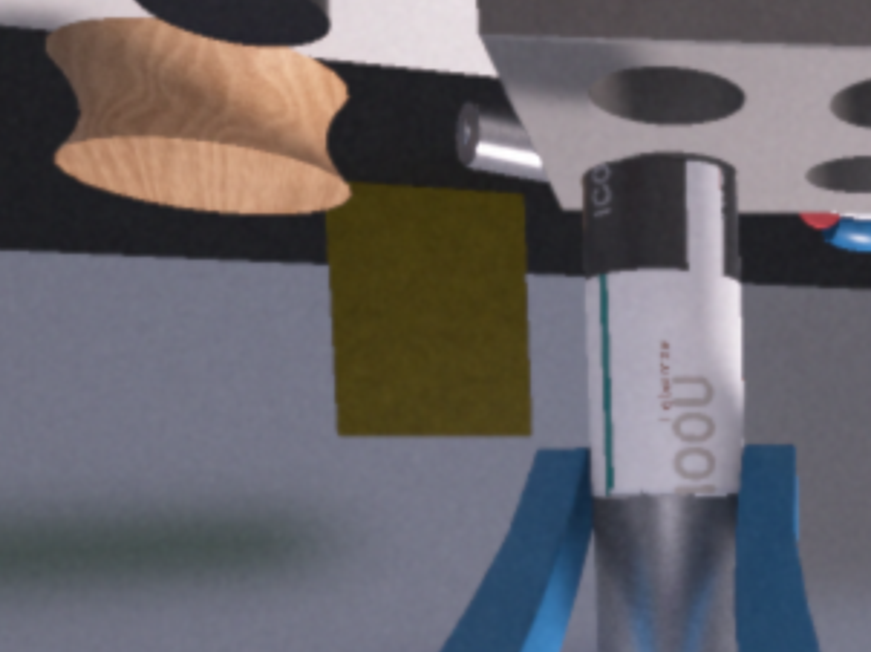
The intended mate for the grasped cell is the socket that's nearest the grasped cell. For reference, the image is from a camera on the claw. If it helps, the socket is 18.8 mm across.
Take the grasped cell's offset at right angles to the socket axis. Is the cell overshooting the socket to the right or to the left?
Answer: left
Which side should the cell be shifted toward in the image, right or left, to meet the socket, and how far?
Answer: Right, 1.2 mm
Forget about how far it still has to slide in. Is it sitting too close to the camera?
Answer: Yes
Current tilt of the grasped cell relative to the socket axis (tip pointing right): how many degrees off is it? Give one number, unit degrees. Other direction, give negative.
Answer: 0
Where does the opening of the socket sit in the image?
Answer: (668, 98)
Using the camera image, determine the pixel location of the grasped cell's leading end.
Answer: (660, 179)
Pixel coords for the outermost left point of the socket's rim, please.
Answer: (588, 95)
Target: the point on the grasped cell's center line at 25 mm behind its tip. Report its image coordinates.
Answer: (666, 391)
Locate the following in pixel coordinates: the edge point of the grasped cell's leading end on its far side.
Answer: (661, 201)
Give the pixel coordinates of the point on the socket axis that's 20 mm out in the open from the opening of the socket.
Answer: (672, 266)
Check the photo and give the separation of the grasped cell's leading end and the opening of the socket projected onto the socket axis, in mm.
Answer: 10.4
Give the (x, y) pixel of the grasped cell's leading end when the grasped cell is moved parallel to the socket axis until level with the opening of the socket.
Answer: (657, 89)
